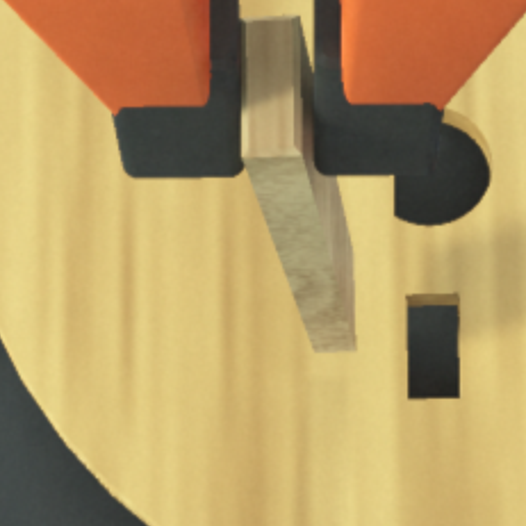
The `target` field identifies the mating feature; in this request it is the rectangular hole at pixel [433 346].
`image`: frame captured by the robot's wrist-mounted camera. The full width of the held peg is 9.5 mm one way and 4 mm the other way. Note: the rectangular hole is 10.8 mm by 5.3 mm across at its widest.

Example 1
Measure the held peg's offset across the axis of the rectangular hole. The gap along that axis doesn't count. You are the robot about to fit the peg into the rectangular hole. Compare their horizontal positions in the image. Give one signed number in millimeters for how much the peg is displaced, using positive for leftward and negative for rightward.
+9.6 mm
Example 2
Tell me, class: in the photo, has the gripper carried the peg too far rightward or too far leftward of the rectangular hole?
It has carried it too far leftward.
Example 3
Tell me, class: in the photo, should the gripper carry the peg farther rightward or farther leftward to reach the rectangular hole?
It should carry it farther rightward.
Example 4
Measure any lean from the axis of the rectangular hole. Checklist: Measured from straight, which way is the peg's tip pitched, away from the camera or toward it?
The tip is pitched 5° away from the camera.
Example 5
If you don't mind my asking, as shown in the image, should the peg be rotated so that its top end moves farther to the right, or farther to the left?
Its top end should move 3° farther to the right.
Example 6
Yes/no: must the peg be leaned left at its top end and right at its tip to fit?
no
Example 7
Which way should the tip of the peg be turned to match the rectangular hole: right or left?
Left
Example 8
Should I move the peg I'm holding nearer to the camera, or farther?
I should move it nearer.
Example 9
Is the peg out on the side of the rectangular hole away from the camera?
Yes
